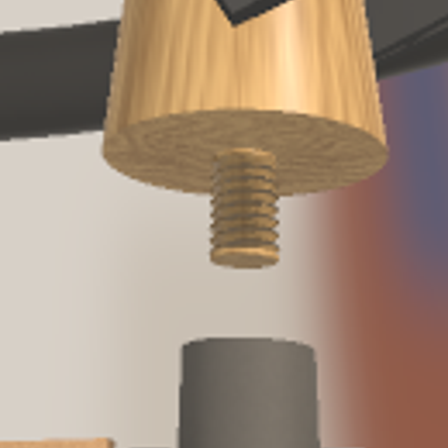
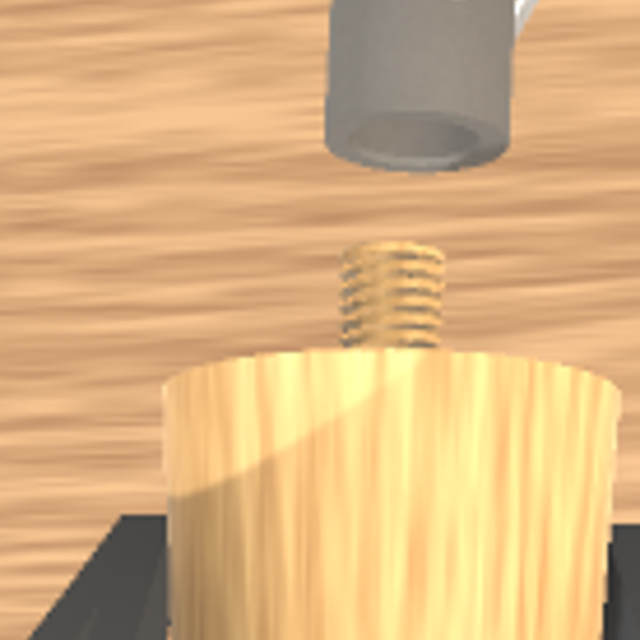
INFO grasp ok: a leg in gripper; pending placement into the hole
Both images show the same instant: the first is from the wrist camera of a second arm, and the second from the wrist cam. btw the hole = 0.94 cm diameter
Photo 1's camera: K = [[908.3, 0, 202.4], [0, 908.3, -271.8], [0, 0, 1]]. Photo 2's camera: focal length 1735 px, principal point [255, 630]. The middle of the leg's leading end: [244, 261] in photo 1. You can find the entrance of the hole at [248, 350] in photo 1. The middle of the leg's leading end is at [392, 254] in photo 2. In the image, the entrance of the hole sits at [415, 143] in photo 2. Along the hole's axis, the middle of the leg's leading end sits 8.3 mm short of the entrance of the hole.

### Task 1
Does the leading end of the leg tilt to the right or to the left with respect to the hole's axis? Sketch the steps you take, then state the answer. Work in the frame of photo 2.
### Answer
Leading end at [392, 254]
20 mm back along its center line: [386, 522]
If it were straight, that would be at [378, 522]
The difference has a component of 7.7 px to the right
At about 13.62 px/mm, that's 7.7 / 13.62 = 0.6 mm
Its rear end leans asin(0.6 / 20) = 2° that way, so its leading end points to the left
So: Left
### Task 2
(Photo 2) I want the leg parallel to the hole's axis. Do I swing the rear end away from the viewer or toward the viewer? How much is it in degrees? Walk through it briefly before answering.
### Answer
If it were straight, the leg would be seen about 74° from end-on
It's seen about 75° from end-on
Its rear end leans 75 - 74 = 1° away from the viewer, so its leading end points toward the viewer
So: 1° toward
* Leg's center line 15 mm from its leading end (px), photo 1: [243, 120]
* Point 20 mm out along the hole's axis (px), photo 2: [402, 410]
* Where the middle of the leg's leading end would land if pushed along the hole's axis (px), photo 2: [397, 144]
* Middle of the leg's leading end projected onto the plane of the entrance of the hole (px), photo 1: [244, 352]
